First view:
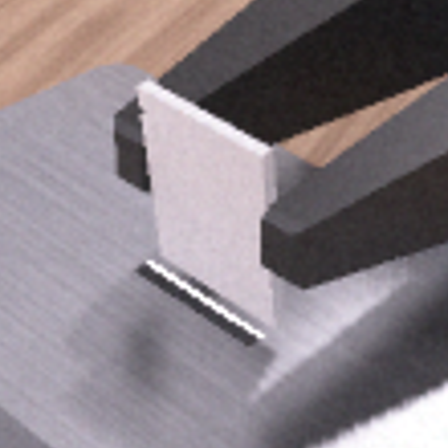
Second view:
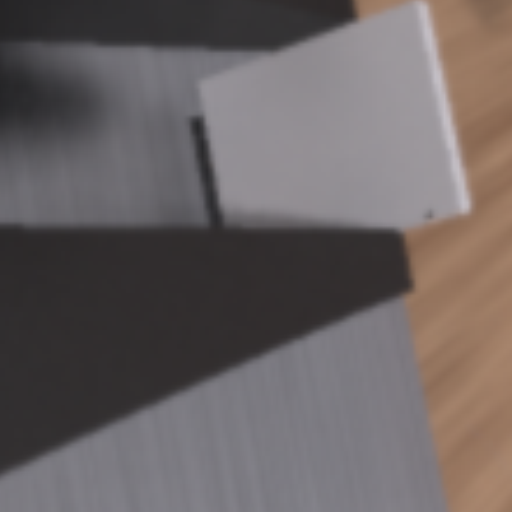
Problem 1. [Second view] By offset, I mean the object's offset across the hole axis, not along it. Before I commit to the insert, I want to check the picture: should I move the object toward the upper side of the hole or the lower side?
Move it toward the lower side in the picture.

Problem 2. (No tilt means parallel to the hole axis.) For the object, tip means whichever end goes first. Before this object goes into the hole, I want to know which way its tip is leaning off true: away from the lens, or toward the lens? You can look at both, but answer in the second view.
Toward the lens

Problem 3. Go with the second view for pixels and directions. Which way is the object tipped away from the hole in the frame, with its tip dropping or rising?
rising
